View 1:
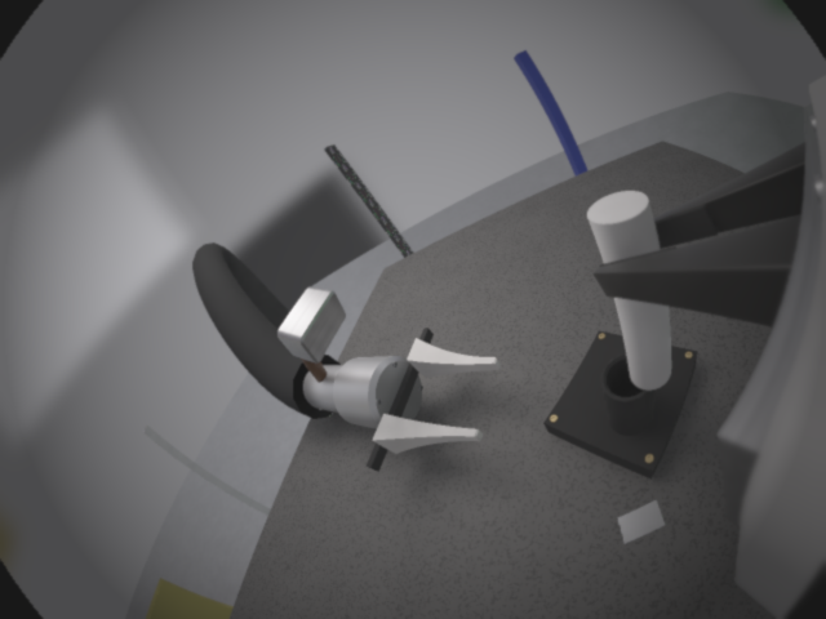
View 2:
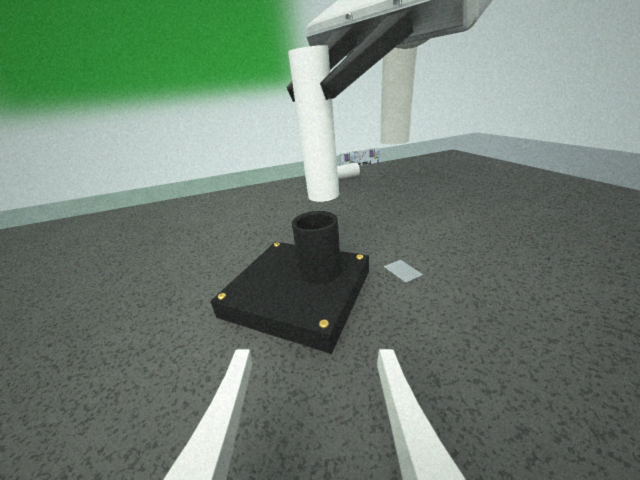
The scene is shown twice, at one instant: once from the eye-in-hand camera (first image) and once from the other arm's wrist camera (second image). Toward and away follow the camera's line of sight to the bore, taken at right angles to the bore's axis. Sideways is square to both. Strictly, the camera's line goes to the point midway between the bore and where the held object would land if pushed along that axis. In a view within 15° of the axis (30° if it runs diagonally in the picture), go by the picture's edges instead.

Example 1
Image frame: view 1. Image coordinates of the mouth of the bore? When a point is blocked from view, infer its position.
[627, 375]
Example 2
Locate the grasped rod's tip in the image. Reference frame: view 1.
[650, 370]
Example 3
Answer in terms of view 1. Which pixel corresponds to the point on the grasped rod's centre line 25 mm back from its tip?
[646, 333]
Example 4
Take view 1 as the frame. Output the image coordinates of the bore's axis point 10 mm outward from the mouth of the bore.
[626, 363]
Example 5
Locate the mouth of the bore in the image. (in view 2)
[314, 219]
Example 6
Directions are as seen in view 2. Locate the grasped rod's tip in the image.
[323, 195]
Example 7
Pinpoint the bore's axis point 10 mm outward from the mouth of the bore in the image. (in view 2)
[312, 205]
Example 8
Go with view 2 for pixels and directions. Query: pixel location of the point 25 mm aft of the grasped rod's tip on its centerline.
[319, 157]
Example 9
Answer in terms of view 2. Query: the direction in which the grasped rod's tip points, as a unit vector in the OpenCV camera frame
[0.12, 0.86, 0.50]
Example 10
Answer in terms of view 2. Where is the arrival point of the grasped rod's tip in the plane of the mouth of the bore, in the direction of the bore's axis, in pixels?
[325, 211]
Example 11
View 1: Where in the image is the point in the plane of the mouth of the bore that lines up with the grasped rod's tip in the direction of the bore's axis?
[650, 384]
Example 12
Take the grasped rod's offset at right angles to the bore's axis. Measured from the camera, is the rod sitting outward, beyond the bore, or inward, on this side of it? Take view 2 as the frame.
Outward
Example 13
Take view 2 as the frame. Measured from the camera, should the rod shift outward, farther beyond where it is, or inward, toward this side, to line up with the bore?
Inward
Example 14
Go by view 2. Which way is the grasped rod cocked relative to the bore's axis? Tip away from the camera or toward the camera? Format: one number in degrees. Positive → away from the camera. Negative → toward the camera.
2.1
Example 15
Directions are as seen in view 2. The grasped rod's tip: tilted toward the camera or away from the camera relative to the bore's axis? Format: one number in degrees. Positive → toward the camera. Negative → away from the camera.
-2.1
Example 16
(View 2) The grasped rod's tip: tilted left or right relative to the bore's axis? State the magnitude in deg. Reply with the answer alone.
1.0° right
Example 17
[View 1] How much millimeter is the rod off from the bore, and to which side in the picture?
11.8 mm to the right
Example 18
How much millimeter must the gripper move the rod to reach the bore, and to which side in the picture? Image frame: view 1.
11.8 mm to the left
